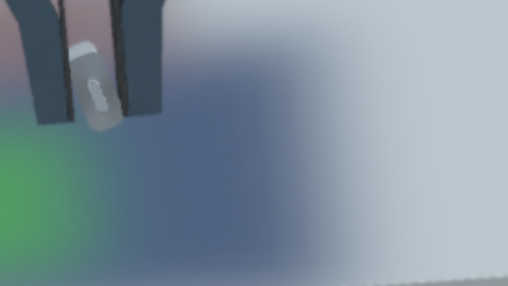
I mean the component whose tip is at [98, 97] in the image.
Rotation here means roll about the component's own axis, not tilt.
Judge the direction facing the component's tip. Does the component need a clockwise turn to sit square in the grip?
yes
